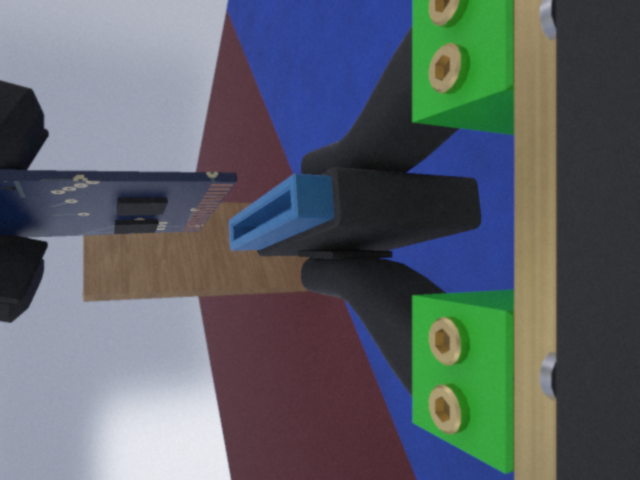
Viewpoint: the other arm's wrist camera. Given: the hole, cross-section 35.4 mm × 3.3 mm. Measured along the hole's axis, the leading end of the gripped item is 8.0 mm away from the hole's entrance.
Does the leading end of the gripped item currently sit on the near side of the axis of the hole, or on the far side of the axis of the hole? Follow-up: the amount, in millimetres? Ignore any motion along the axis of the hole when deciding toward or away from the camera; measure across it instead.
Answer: far side, 0.6 mm
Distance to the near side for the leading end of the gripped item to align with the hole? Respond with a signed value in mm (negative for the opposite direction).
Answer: 0.6
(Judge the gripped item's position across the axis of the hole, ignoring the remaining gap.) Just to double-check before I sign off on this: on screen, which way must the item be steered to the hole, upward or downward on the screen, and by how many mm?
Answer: Downward, 2.2 mm
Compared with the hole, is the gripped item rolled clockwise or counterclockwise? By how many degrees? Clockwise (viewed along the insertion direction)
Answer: counterclockwise, 4°
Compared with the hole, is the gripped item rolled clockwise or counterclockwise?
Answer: counterclockwise
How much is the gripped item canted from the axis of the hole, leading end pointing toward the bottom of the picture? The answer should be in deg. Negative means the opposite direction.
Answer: -3
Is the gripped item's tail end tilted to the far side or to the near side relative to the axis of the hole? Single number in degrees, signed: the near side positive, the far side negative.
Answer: -1
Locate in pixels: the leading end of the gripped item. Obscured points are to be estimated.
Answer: (215, 206)
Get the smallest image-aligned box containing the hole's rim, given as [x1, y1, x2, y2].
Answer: [231, 188, 290, 240]
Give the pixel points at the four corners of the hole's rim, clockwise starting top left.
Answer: (231, 226), (289, 188), (290, 207), (231, 240)
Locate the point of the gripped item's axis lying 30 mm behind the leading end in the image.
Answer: (36, 209)
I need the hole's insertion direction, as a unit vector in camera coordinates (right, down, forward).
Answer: [0.90, 0.00, 0.44]
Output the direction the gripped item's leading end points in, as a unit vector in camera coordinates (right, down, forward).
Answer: [0.91, -0.05, 0.42]
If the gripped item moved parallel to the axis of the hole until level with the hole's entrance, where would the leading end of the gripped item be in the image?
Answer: (255, 207)
